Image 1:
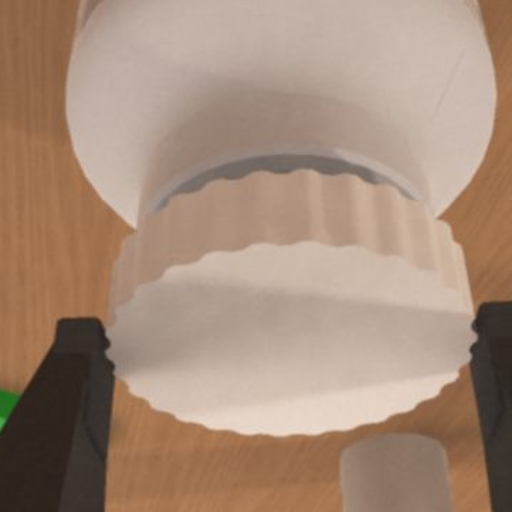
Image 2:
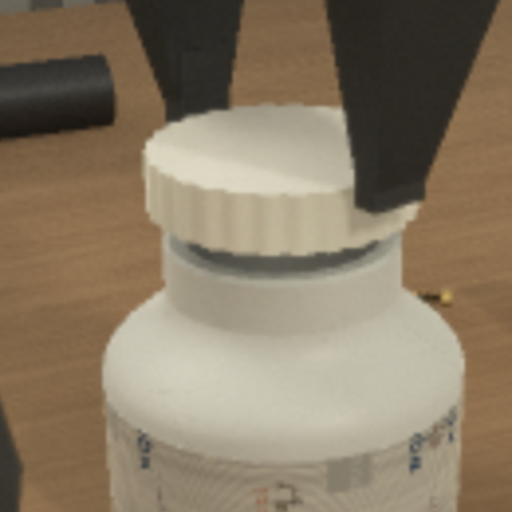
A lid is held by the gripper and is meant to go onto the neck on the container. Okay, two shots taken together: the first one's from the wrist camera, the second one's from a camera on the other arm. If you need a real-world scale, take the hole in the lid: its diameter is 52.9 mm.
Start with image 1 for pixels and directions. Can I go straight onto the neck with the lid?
Yes. It's lined up and straight, so guide it straight on.
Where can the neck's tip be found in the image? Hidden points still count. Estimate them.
x=287, y=257
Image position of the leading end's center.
x=289, y=291
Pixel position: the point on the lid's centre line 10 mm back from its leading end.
x=291, y=341
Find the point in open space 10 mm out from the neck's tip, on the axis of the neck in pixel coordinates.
x=289, y=305
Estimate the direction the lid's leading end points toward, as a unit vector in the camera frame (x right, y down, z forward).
[-0.04, -0.83, 0.56]
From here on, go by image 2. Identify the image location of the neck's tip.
x=282, y=233
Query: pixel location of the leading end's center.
x=282, y=203
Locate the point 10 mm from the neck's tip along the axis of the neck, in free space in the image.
x=282, y=190
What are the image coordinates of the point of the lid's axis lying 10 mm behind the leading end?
x=282, y=158
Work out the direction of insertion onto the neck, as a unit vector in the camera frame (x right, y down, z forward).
[0.00, 0.89, 0.47]
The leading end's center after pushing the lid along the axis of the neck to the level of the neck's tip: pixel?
x=283, y=233
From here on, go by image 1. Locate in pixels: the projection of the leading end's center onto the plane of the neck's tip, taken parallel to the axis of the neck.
x=288, y=257
